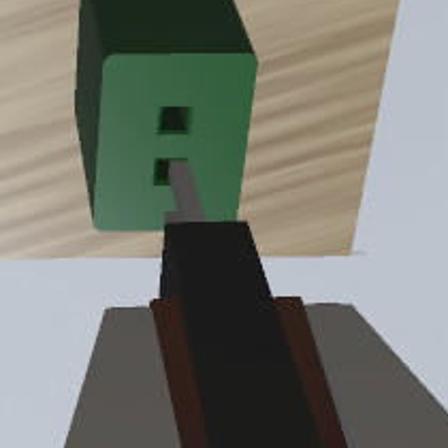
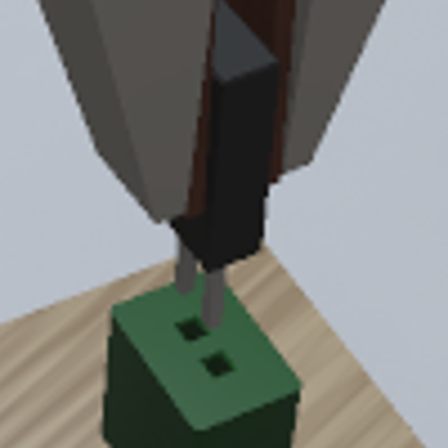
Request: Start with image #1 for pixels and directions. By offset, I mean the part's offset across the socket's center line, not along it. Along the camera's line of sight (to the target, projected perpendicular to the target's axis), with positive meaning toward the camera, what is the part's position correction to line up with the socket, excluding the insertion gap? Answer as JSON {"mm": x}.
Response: {"mm": 2.0}

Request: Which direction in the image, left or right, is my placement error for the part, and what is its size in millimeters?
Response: Left, 0.7 mm
